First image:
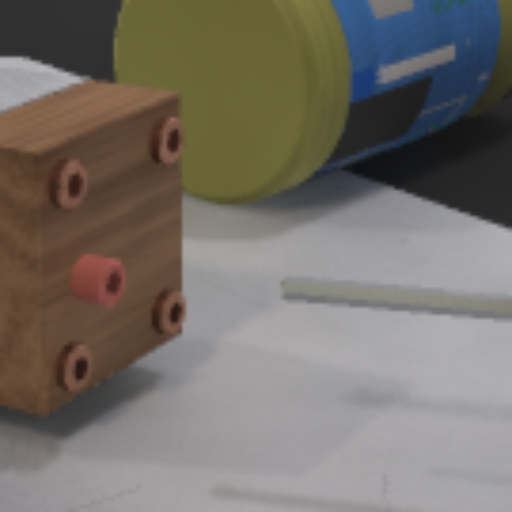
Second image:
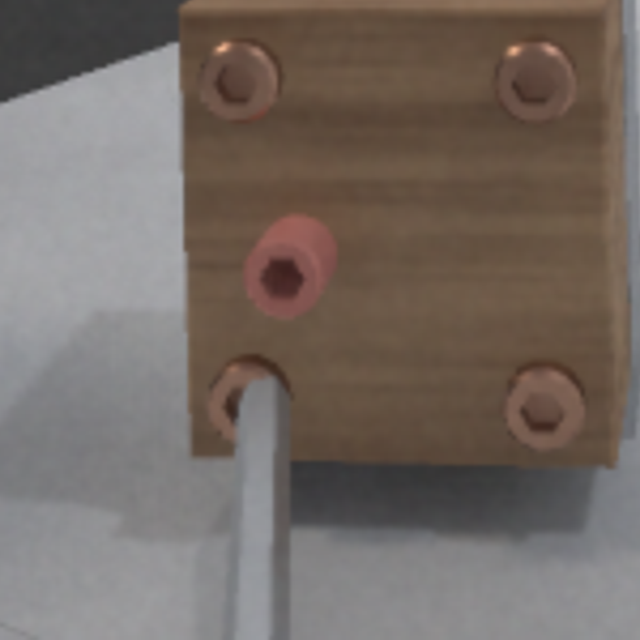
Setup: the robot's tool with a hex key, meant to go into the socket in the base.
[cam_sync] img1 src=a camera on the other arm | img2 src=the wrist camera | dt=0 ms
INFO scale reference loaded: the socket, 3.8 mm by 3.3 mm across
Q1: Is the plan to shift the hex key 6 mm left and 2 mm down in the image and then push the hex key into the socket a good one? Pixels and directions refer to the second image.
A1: Not yet. Swing the hex key's rear end 16.1° left, pivoting on its tip. Twist it 3.0° clockwise, as seen from its rear end. Then make that move, and push it straight in.
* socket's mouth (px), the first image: (114,283)
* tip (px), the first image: (284,287)
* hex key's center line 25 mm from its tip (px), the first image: (481,305)
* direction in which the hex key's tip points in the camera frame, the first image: [-0.95, -0.10, 0.31]
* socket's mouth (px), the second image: (281,279)
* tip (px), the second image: (264,399)
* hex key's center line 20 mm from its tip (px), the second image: (257,585)
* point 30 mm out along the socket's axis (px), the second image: (136,488)
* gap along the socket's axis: 23 mm
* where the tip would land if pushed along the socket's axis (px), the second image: (352,256)
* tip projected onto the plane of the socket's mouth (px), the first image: (136,258)
